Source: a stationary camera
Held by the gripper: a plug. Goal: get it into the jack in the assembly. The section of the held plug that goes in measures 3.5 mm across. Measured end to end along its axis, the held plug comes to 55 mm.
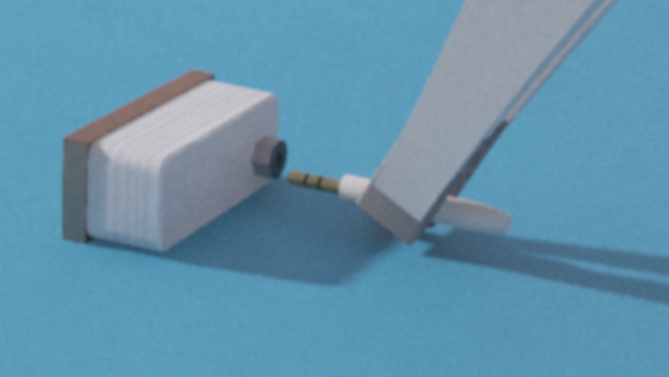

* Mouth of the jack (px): [279, 159]
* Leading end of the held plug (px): [289, 176]
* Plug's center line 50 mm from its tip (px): [487, 219]
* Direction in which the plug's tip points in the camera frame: [-0.96, -0.22, 0.18]
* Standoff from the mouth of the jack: 6 mm
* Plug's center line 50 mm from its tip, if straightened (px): [487, 219]
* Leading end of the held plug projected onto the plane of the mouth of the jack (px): [267, 172]
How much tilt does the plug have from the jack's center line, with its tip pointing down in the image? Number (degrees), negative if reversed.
0
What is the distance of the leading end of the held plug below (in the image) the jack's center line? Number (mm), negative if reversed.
3
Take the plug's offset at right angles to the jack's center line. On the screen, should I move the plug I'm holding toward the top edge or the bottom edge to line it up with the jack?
top
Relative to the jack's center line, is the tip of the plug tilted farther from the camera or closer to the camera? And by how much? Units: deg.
0°
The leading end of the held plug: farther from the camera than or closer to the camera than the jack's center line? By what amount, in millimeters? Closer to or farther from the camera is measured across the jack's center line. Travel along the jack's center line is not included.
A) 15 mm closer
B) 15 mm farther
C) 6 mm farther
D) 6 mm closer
D
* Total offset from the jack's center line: 7 mm
